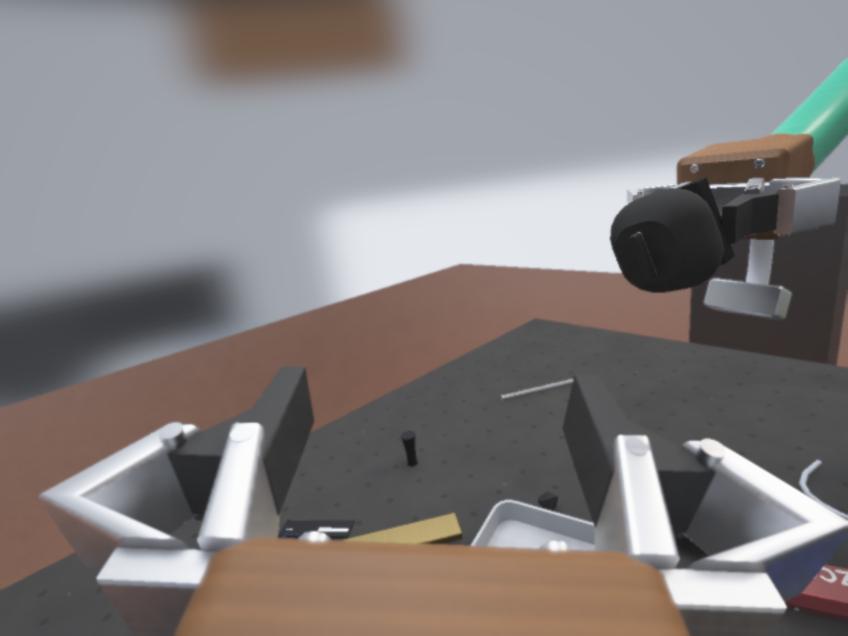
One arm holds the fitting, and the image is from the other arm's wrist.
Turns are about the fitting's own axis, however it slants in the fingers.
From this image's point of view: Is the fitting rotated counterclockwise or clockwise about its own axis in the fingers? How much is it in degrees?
counterclockwise, 19 degrees

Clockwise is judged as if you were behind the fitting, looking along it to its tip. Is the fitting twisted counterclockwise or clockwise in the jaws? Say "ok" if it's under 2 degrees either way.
clockwise

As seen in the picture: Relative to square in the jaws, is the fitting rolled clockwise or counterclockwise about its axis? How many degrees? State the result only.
counterclockwise, 19 degrees
